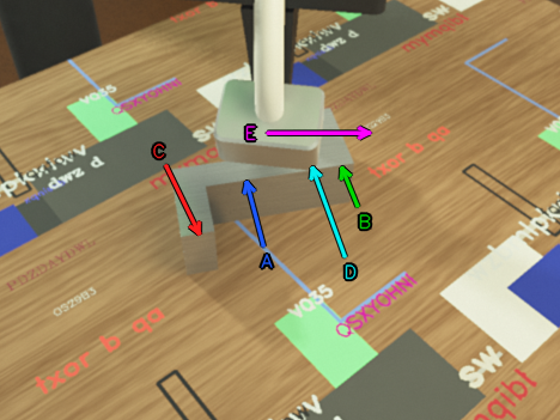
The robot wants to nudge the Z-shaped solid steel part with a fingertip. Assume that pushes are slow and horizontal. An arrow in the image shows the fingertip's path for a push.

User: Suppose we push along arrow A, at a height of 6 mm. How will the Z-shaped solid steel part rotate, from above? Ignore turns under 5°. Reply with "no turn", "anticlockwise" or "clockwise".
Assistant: clockwise

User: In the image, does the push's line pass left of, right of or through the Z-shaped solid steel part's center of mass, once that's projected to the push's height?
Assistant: Left of it

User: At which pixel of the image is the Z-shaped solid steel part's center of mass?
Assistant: (263, 186)

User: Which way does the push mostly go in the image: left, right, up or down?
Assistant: up
